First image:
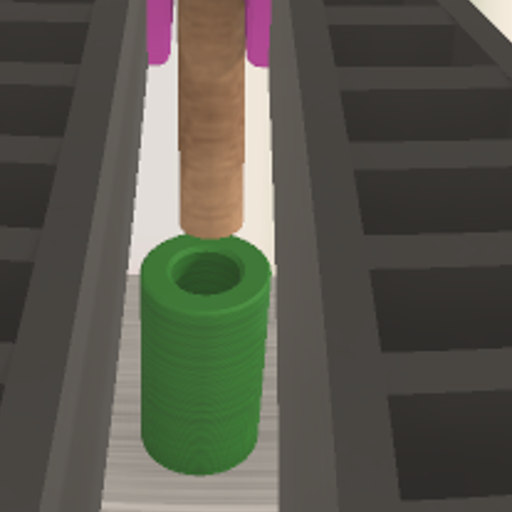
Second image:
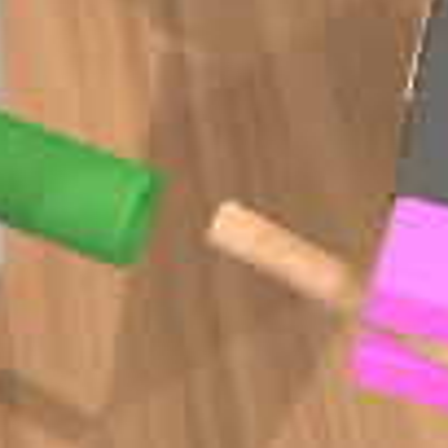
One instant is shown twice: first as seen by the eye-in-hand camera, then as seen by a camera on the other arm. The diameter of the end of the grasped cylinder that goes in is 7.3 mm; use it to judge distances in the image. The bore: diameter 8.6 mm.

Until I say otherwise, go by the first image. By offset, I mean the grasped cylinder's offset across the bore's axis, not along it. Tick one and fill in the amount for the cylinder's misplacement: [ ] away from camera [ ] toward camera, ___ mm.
Toward camera, 4.9 mm
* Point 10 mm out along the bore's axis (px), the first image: [207, 206]
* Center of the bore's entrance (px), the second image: [140, 220]
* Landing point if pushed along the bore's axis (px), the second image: [152, 196]
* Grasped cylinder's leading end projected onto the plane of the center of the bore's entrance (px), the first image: [208, 295]
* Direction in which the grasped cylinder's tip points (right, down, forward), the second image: [-0.85, -0.45, 0.26]
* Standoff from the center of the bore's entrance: 11.2 mm

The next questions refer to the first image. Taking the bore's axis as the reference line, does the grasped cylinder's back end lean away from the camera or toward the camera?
Away

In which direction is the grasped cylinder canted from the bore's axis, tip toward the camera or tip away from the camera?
Toward
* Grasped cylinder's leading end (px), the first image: [211, 222]
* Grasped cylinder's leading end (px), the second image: [218, 221]

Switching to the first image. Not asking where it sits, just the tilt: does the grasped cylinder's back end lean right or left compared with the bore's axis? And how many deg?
1° left
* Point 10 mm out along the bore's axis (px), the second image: [199, 243]
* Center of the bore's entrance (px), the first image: [205, 269]
